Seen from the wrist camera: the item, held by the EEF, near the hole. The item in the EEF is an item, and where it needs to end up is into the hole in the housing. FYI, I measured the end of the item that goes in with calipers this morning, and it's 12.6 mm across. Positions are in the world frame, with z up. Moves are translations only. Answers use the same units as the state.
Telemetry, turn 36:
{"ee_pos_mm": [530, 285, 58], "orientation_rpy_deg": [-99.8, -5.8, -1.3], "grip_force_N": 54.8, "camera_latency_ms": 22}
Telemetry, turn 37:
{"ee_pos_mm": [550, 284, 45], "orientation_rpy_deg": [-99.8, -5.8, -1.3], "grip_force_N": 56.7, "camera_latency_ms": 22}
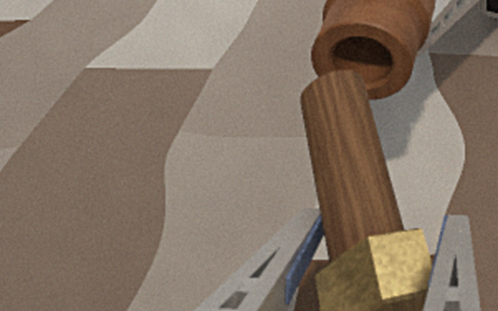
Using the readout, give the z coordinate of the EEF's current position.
45 mm

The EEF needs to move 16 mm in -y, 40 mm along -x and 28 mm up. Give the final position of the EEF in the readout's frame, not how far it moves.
[510, 268, 73]

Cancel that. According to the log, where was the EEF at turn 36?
[530, 285, 58]

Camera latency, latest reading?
22 ms
